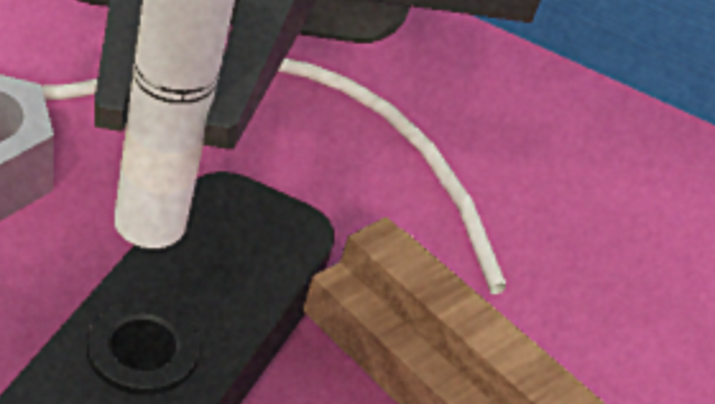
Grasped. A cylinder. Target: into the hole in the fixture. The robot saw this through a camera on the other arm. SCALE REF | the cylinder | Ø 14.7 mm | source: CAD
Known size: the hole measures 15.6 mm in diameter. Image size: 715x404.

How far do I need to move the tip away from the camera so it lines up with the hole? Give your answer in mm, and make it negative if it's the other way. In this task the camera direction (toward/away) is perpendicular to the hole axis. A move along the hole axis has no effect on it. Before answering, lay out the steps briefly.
Tip at [150, 221], hole at [143, 341]
Gap along the axis ≈ 38.4 mm
Pushed straight in, it lands at [138, 342]
Its miss has a component of 0.7 px towards the camera
Scale that way ≈ 3.29 px/mm
Offset = 0.7 / 3.29 = 0.2 mm
=> 0.2
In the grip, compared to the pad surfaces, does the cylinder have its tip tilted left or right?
Left
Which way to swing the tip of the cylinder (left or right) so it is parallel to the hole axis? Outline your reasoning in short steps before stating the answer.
Tip at [150, 221]
30 mm back along its center line: [171, 99]
If it were straight, that would be at [161, 97]
The difference has a component of 9.7 px right
At about 5.59 px/mm, that's 9.7 / 5.59 = 1.7 mm
Its rear end leans asin(1.7 / 30) = 3° that way, so its tip points left
=> Right
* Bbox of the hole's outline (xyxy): [110, 316, 176, 367]
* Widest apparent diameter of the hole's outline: 66 px
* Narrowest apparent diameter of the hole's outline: 51 px
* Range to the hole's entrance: 24.2 cm
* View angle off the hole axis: 40°
